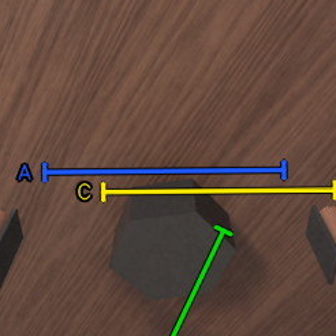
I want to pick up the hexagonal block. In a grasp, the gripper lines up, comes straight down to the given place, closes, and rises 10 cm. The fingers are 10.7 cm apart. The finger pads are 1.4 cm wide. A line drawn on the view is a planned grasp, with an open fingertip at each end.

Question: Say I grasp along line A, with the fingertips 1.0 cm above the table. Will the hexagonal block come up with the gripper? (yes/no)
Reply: no
